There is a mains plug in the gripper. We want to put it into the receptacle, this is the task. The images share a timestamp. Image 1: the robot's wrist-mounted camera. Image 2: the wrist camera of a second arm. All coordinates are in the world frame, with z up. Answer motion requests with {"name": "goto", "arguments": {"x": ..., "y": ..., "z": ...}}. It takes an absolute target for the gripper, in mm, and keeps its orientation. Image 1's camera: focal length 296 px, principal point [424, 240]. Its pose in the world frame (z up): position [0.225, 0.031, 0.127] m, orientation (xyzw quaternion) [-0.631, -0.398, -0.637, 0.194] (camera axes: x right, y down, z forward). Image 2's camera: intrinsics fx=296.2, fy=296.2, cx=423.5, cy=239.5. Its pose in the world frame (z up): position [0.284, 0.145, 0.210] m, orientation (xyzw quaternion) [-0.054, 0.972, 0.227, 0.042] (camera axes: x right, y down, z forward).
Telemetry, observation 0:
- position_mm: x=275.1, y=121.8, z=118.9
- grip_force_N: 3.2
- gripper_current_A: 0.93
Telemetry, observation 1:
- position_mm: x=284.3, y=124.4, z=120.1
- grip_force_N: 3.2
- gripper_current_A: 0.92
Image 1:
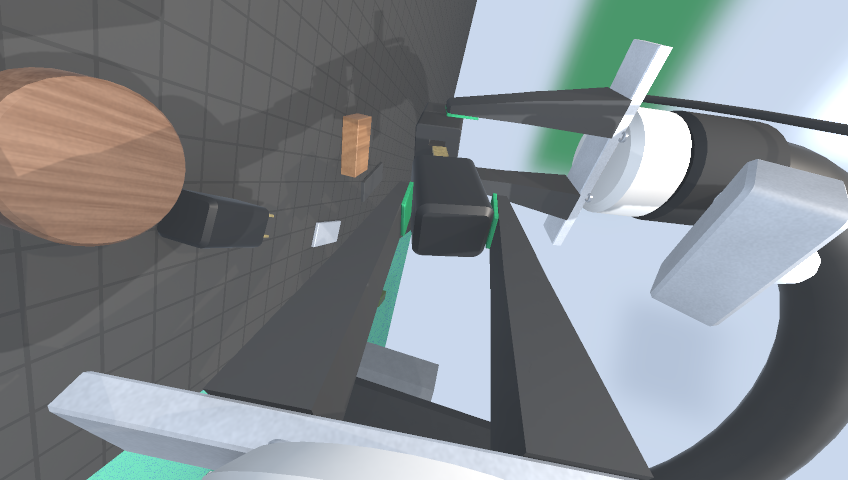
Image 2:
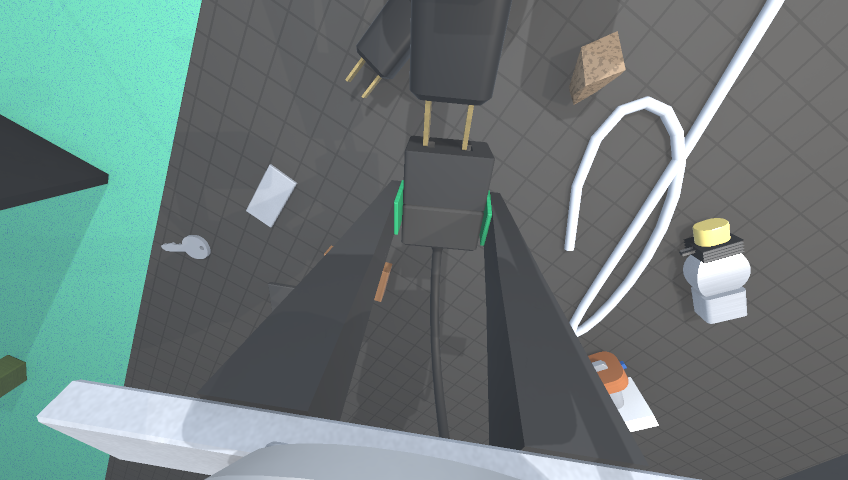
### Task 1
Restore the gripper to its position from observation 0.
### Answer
{"name": "goto", "arguments": {"x": 275.1, "y": 121.8, "z": 118.9}}
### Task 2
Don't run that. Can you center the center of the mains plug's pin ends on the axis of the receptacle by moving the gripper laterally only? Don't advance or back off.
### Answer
{"name": "goto", "arguments": {"x": 282.8, "y": 124.3, "z": 119.1}}
